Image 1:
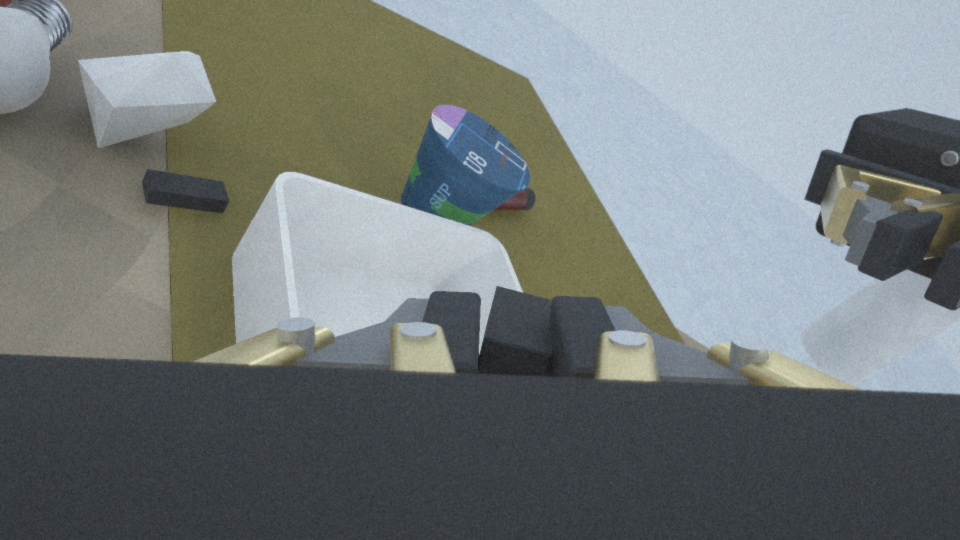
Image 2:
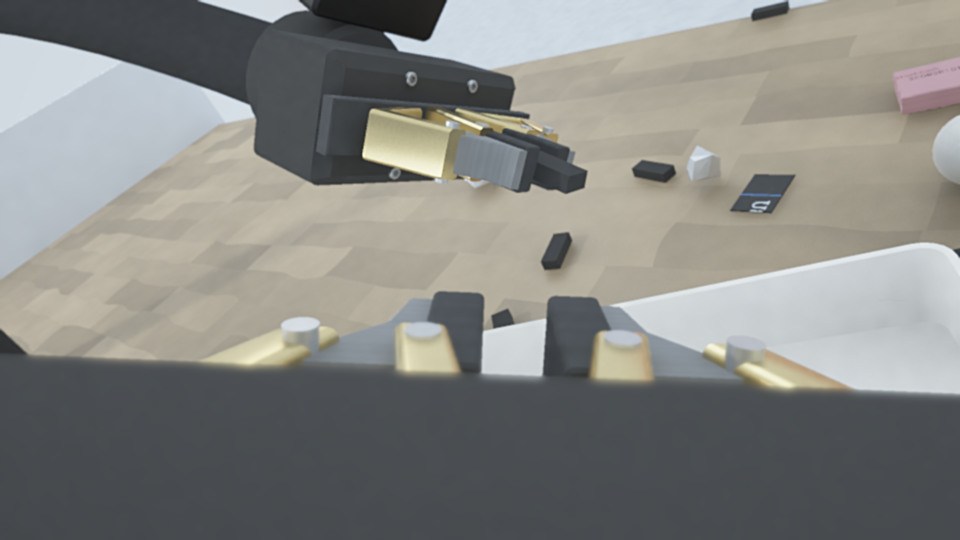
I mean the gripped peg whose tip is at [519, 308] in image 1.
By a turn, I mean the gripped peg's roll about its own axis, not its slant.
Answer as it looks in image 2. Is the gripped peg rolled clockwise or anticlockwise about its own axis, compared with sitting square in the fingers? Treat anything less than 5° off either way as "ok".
Anticlockwise
